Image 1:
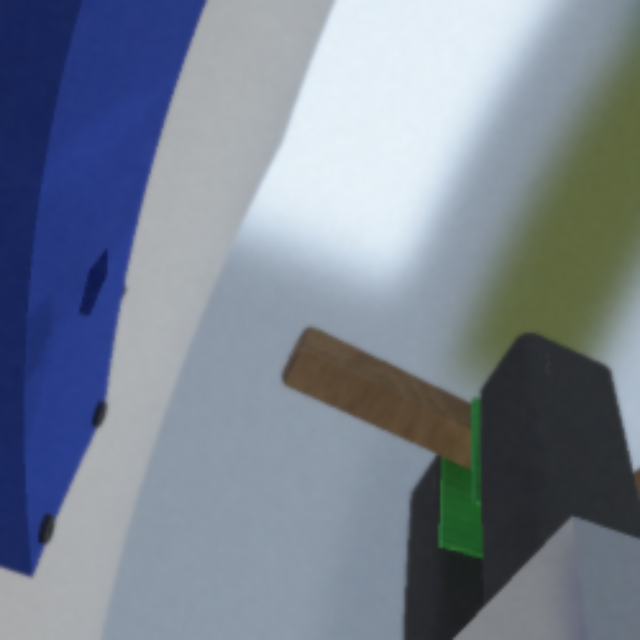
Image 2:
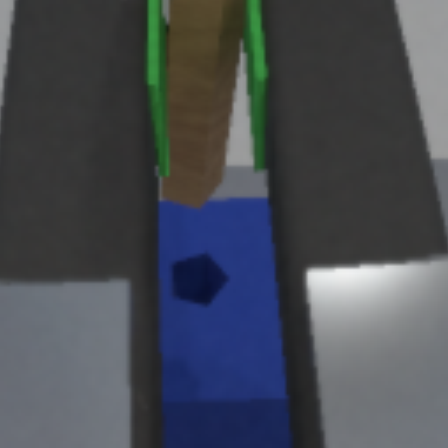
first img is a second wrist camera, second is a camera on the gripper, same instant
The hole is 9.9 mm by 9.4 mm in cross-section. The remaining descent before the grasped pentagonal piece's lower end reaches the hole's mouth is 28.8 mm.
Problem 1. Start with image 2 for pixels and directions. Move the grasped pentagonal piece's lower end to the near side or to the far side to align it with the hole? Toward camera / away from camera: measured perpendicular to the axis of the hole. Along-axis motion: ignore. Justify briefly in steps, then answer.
Image 2: tip at [188, 183], hole at [197, 279]
Image 1: tip at [291, 355], hole at [94, 284]
Let g be the gap along the axis, d the offset away from image 2's camera, and s the offset to the right in image 2
s ≈ 0.0 mm
In image 2 it looks 12.8 mm out along the axis: 0.47 g + 0.88 d = 12.8
In image 1 it looks 27.6 mm out along the axis: 0.97 g + 0.19 d + 0.17 s = 27.6
Solving: g = 28.6 mm, d = -0.7 mm
Answer: far side

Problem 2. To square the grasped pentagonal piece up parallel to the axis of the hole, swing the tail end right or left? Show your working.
Tip at [188, 183]
30 mm back along its center line: [201, 36]
If it were straight, that would be at [174, 29]
The difference has a component of 25.6 px right
At about 9.17 px/mm, that's 25.6 / 9.17 = 2.8 mm
Its tail end leans asin(2.8 / 30) = 5° that way, so its tip points left
Answer: left

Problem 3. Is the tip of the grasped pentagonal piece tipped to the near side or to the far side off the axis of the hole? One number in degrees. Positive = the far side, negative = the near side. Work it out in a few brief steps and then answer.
If it were straight, the grasped pentagonal piece would be seen about 34° from end-on
It's seen about 32° from end-on
Its tail end leans 34 - 32 = 2° to the near side, so its tip points to the far side
Answer: +2

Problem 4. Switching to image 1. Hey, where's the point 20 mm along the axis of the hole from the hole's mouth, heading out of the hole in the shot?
[231, 329]

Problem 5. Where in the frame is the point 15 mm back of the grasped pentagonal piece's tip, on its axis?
[390, 401]

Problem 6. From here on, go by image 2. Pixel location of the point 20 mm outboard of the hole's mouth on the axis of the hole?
[190, 212]

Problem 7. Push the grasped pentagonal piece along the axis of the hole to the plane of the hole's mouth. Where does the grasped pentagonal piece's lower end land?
[197, 284]

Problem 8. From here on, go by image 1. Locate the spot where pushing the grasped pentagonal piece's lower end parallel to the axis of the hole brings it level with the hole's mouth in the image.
[91, 288]
